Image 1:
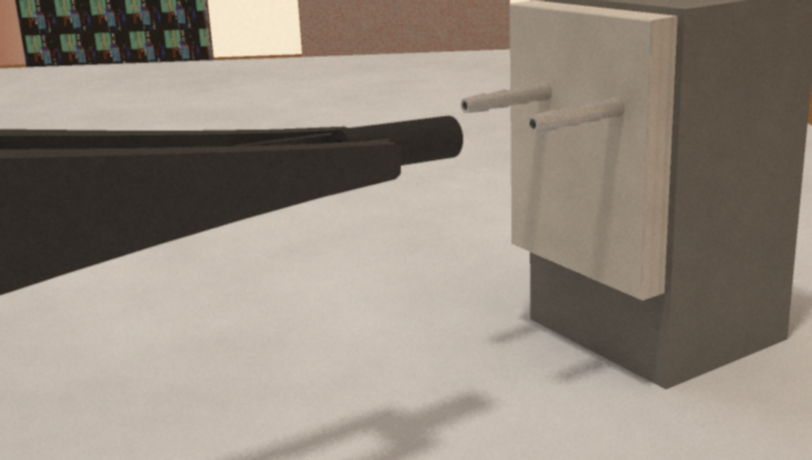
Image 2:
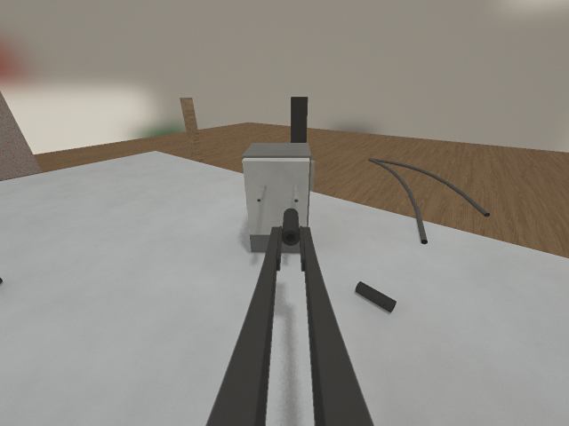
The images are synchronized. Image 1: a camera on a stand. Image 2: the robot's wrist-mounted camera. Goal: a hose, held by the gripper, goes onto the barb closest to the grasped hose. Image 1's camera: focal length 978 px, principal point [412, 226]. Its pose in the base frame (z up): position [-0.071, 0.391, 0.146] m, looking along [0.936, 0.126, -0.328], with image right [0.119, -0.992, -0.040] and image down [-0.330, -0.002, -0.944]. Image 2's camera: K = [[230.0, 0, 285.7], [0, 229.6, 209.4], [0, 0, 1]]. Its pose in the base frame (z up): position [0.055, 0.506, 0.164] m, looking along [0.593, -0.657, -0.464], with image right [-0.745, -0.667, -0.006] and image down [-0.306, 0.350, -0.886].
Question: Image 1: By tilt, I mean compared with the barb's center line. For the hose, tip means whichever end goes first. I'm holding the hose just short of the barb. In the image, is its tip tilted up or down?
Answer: Down

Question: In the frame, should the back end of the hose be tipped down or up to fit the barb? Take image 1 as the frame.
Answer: down

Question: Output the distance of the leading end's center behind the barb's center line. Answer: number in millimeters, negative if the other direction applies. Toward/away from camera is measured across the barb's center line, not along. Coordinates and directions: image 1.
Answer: 3.2

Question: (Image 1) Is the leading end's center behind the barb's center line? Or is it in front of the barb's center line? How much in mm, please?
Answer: 3.2 mm behind
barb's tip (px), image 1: [532, 124]
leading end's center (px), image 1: [451, 136]
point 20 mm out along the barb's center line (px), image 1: [461, 138]
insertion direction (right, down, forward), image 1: [0.84, -0.21, 0.50]
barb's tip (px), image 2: [296, 200]
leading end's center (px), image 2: [290, 214]
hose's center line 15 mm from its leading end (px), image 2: [290, 226]
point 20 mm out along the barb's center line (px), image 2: [296, 214]
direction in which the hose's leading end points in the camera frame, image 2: [0.02, -0.41, 0.91]
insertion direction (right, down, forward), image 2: [0.04, -0.46, 0.88]
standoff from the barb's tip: 20.2 mm
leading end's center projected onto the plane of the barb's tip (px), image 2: [291, 200]
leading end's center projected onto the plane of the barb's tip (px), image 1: [523, 122]

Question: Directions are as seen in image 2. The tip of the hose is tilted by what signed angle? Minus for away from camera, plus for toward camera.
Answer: -3°

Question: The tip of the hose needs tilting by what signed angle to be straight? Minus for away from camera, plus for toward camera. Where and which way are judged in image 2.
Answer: +3°

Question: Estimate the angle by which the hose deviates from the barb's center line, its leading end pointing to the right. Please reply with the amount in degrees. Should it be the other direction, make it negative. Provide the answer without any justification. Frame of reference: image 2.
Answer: -1
